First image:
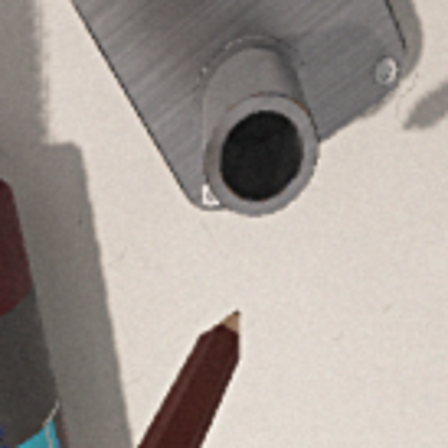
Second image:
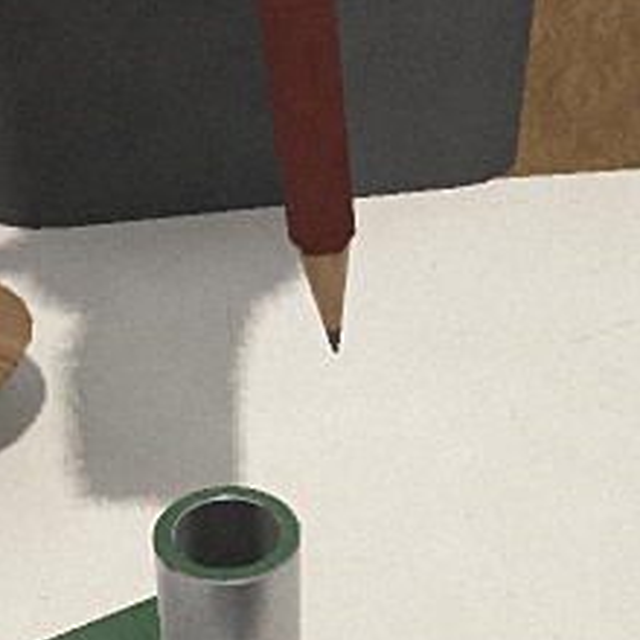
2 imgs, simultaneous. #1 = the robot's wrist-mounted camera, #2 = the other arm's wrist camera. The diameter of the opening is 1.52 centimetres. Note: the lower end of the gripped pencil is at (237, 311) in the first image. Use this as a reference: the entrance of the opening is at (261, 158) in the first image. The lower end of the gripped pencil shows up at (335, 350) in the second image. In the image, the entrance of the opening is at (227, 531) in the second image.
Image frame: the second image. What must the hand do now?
Tilt the gripped pencil's rear end 6° right and 11° away from the camera, pivoting on its leading end. Shift the gripped pencil 14.6 mm left and 5.4 mm away from the camera. Then push it straight in.
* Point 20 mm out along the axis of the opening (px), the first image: (267, 192)
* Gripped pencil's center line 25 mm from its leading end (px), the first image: (212, 362)
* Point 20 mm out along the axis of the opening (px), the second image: (222, 417)
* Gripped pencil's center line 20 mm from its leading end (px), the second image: (320, 222)
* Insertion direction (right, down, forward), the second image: [-0.01, 0.80, 0.60]
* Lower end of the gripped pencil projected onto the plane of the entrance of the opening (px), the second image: (331, 555)
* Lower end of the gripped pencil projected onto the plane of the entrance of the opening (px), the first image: (230, 241)
